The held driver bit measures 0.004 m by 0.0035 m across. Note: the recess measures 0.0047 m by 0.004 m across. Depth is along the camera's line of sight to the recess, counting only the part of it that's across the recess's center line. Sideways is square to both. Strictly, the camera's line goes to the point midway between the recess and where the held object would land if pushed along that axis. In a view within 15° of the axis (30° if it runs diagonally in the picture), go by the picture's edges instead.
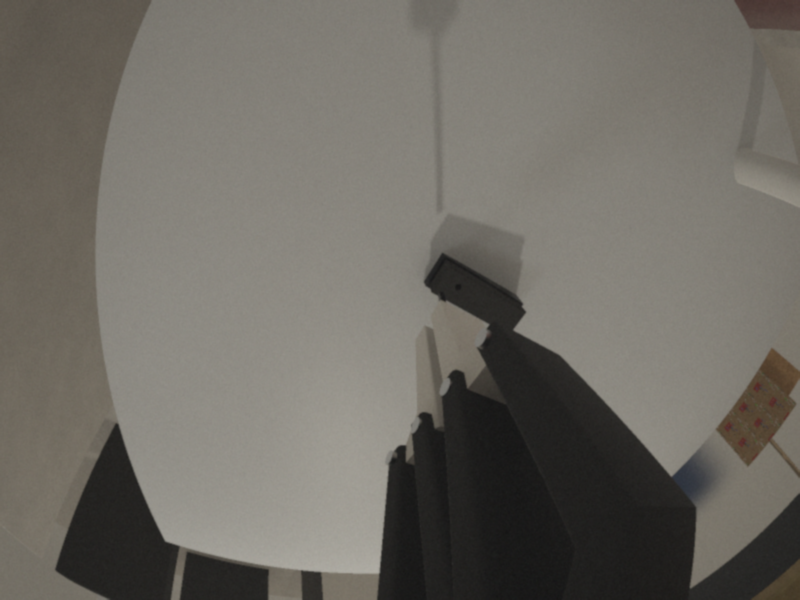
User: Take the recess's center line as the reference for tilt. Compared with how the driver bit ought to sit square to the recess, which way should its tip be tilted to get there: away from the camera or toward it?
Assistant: Toward it
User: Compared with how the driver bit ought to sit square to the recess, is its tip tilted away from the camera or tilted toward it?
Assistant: Away from the camera
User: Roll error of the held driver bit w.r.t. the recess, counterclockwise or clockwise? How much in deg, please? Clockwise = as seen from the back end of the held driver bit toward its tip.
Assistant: Unclear from this view: probably between 27 degrees clockwise and 13 degrees counterclockwise. I'd look again from closer, or from another side.
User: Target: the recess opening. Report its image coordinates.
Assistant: (458, 287)
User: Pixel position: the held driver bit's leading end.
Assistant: (441, 294)
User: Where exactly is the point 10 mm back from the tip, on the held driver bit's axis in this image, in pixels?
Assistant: (441, 298)
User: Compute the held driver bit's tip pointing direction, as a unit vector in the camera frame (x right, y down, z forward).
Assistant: [0.08, -0.22, 0.97]
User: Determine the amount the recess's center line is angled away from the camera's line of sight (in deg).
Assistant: 24 degrees
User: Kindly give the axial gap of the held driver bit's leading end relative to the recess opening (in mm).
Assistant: 10 mm
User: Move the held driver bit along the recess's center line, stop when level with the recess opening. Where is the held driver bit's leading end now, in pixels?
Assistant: (439, 288)
